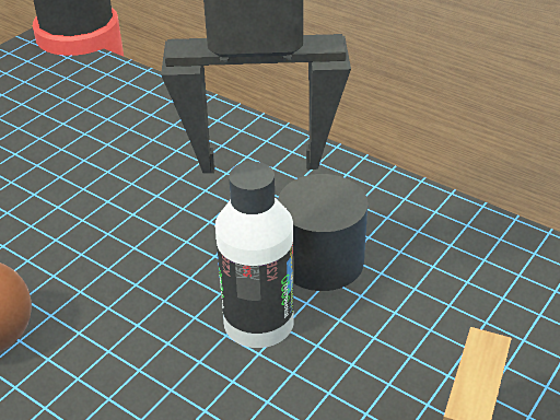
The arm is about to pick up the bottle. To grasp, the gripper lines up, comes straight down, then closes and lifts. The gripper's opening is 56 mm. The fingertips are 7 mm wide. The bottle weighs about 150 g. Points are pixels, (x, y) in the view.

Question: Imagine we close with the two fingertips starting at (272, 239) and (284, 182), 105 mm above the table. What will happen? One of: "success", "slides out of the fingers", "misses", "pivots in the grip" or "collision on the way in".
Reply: slides out of the fingers
